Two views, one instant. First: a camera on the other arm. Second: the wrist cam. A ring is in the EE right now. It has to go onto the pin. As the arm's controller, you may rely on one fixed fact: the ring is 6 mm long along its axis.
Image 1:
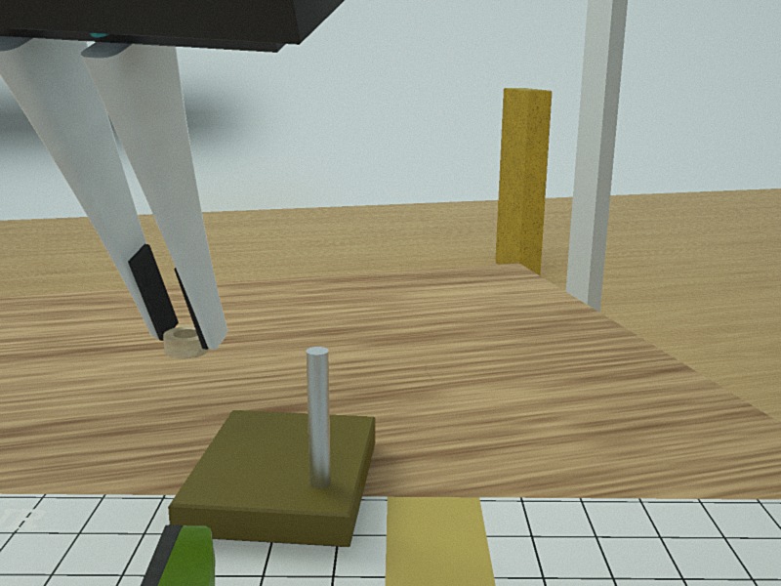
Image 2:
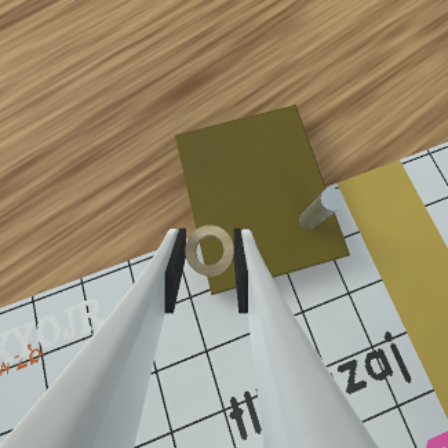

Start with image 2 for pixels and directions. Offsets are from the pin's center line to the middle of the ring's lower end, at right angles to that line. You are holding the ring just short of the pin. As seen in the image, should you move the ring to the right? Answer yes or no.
Yes

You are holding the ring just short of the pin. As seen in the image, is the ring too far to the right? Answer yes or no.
No

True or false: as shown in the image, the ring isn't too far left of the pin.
False

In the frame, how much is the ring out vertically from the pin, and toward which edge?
17.1 mm, toward the bottom edge

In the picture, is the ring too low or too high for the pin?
It's too low in the picture.

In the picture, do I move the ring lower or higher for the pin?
Move it higher in the picture.
